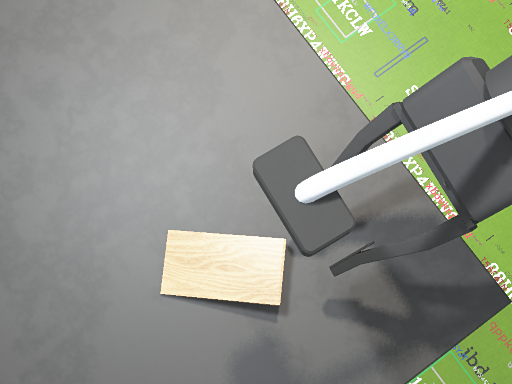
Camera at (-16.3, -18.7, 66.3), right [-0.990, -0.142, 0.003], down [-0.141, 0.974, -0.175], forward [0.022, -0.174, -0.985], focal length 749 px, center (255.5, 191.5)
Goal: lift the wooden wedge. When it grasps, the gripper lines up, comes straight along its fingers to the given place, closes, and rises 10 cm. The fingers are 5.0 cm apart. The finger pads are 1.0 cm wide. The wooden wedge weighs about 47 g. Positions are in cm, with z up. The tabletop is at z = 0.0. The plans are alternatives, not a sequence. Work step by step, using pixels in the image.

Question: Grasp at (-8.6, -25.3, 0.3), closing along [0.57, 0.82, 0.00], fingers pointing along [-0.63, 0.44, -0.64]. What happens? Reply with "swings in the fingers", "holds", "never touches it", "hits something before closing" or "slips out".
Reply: Open fingertips: (158, 258) and (198, 217)
Their height above the table: 0.3 cm
Way in: a finger hits the table at (148, 262).
Answer: hits something before closing

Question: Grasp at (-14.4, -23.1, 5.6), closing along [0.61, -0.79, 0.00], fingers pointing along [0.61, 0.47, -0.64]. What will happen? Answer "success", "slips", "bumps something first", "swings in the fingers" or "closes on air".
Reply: Open fingertips: (223, 240) and (253, 294)
Their height above the table: 5.6 cm
Way in: clear.
Between the pads: nothing. They close 3.8 cm to the side of it.
Answer: closes on air
